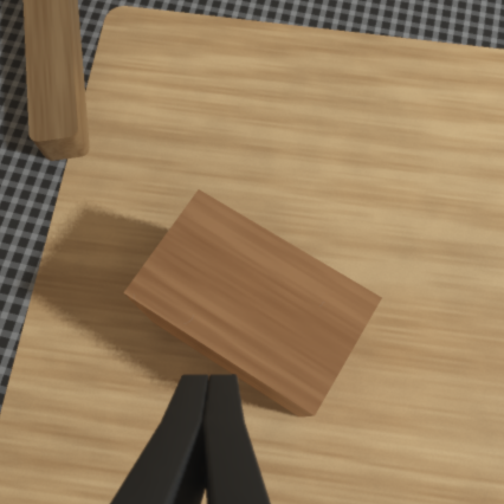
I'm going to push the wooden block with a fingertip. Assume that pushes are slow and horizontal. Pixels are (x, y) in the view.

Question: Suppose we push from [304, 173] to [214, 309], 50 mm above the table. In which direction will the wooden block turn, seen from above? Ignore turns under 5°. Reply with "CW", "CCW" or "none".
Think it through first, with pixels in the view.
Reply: In the view, it goes mostly down.
The center of mass is at [252, 311]. Projected to the push's height, it's at [252, 304].
The push's line passes left of the center of mass.
Pushing down, left of the center of mass, turns it counterclockwise.
Answer: CCW
